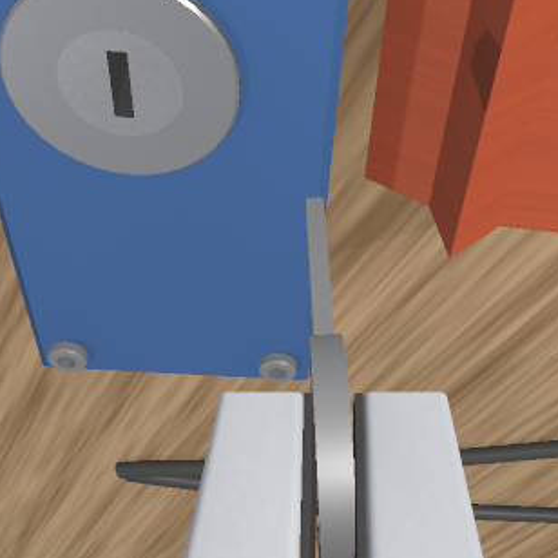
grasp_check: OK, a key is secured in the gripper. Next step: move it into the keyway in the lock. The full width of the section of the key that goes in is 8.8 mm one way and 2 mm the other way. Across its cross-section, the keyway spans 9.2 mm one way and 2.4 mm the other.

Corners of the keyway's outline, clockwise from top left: (106, 50), (127, 52), (134, 117), (114, 116)
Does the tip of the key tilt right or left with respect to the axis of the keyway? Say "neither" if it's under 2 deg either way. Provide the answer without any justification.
Left
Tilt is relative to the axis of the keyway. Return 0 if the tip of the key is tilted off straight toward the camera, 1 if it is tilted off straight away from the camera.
1
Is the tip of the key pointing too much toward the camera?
No
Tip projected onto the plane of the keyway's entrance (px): (315, 141)
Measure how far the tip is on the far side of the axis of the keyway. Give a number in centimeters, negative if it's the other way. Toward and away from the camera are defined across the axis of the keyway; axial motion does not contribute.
0.34
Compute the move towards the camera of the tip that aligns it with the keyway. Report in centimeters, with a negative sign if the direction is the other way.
0.34
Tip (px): (314, 210)
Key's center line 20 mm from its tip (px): (322, 338)
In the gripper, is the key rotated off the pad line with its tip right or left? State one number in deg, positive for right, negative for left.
-3
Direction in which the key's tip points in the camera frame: [-0.06, -0.77, 0.63]
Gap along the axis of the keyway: 1.26 cm
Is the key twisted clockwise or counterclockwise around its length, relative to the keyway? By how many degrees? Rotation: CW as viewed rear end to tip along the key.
5 deg counterclockwise
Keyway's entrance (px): (120, 85)
